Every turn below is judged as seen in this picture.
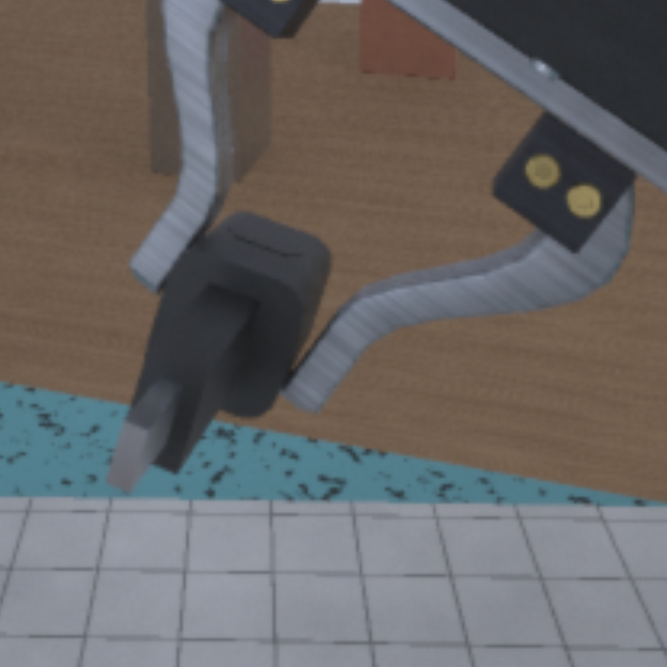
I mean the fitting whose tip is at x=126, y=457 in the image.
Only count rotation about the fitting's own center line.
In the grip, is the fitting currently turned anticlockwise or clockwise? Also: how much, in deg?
anticlockwise, 17°
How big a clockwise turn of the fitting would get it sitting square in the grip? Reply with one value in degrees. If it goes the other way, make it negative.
+17
